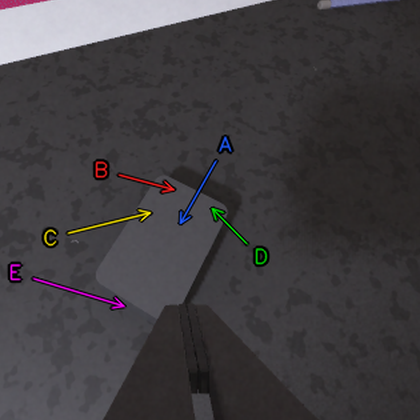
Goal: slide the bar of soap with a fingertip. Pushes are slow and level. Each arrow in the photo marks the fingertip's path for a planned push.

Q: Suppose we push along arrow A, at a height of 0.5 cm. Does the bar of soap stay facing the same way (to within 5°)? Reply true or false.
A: true
